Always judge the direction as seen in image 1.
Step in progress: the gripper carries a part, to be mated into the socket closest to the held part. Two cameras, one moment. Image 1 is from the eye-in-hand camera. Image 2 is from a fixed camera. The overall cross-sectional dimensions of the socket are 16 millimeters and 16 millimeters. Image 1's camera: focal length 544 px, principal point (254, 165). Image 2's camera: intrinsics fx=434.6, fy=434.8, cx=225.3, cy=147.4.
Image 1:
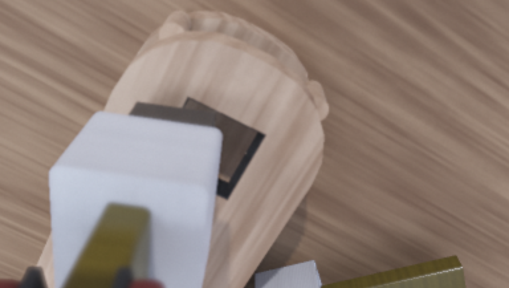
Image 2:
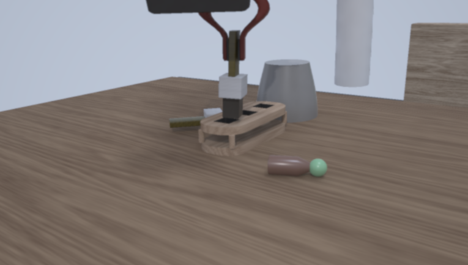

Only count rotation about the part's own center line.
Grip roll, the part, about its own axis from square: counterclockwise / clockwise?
clockwise
